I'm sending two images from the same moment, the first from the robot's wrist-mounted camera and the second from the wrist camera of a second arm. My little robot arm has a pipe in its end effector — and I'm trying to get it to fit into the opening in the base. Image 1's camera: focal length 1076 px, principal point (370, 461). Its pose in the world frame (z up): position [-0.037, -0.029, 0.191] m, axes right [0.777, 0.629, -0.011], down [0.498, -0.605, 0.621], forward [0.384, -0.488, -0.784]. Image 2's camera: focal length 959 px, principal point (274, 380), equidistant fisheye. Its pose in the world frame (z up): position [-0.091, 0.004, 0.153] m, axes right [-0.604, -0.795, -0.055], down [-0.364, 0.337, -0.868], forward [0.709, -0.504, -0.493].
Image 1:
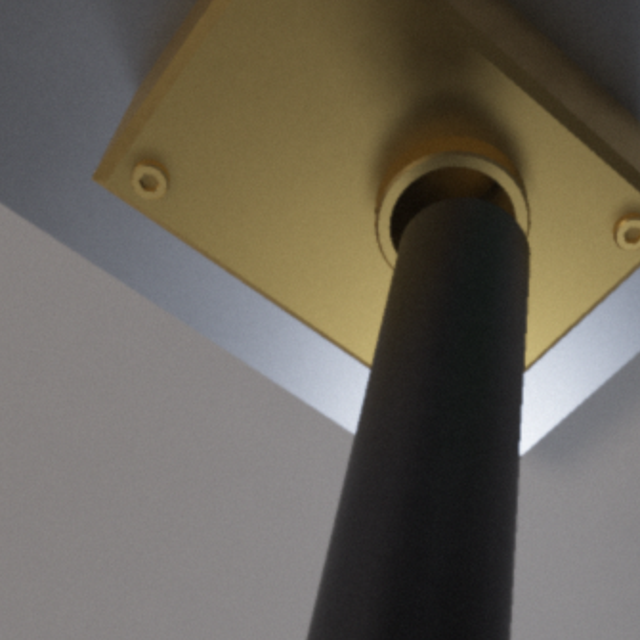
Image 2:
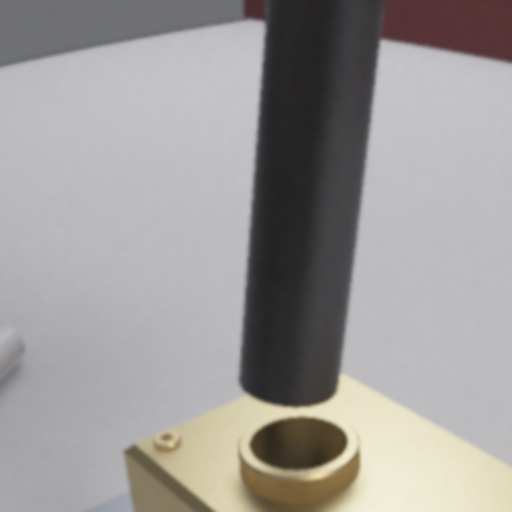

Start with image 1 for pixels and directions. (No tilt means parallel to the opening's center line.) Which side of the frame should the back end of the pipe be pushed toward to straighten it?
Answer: Right
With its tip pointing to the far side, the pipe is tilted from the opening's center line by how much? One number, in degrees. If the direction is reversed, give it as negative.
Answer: -1
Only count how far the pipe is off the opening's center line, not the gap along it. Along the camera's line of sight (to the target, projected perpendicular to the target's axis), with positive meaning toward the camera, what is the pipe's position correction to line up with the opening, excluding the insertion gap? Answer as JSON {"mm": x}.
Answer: {"mm": -1.8}
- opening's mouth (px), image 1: (452, 227)
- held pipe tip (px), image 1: (464, 258)
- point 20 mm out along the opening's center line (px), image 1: (462, 313)
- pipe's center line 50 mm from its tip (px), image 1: (415, 598)
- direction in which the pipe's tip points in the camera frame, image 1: [0.14, -0.65, 0.75]
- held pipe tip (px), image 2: (288, 382)
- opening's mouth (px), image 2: (298, 442)
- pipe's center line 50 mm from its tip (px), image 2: (322, 29)
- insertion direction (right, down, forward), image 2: [0.05, 0.87, 0.49]
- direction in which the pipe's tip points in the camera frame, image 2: [-0.08, 0.87, 0.48]
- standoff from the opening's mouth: 11.4 mm
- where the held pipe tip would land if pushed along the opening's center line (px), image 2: (292, 448)
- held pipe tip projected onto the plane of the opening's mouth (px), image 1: (458, 212)
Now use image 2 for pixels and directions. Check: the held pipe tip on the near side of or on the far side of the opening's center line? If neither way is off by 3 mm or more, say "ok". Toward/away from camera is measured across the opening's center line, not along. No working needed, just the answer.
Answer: ok
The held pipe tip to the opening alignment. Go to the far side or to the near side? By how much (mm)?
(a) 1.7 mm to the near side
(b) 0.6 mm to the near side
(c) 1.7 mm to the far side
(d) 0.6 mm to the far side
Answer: c
